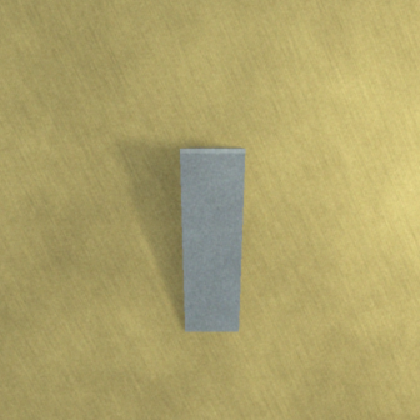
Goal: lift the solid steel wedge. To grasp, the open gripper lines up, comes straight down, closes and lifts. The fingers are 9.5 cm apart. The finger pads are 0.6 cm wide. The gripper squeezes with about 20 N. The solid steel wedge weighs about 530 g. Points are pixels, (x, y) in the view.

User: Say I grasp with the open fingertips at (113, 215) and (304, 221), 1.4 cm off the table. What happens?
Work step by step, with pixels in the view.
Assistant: Way in: clear.
The fingers overlap it by 1.8 cm from their tips.
Width at the pads: 2.8 cm
Once gripped, the pads press on it head-on.
Weight: about 530 g
Center of mass: (212, 218), 0.1 cm horizontally from the middle of where it's gripped
The pads can hold that.
Answer: It's held firmly, and lifts cleanly.
